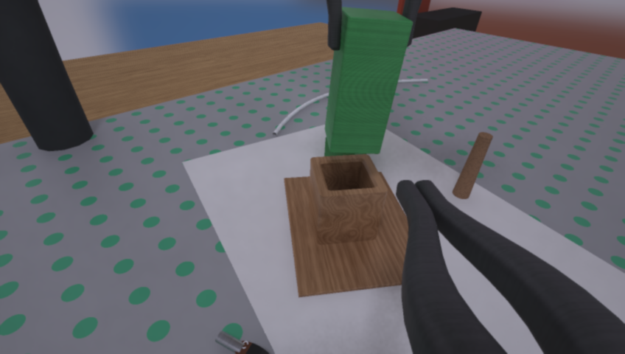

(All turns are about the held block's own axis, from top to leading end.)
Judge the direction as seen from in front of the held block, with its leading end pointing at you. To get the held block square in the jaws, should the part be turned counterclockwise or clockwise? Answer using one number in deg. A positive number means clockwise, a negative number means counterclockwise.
4
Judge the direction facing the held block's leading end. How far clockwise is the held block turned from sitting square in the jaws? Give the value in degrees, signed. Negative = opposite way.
-4
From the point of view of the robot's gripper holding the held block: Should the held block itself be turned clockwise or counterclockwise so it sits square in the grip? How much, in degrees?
Counterclockwise, 4°
